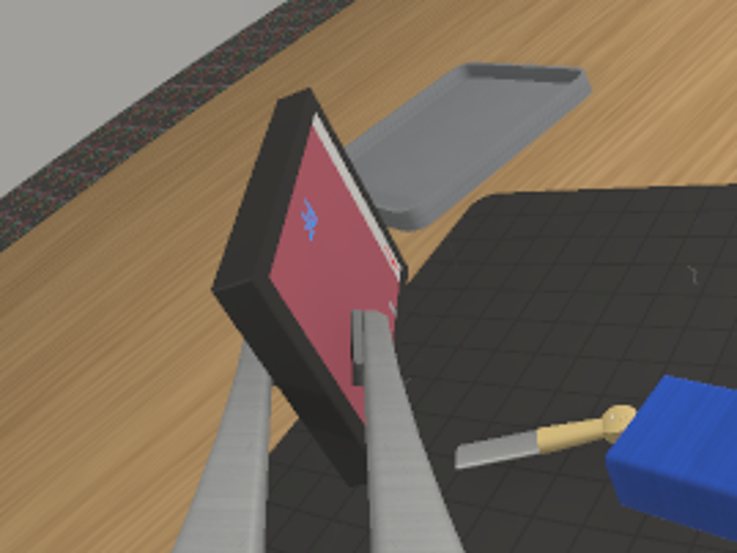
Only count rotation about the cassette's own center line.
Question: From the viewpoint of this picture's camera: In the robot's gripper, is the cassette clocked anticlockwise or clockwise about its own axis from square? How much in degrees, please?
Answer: Anticlockwise, 27 degrees
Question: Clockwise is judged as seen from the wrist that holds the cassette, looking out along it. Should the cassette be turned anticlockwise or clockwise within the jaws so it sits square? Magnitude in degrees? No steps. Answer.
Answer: Clockwise, 27 degrees
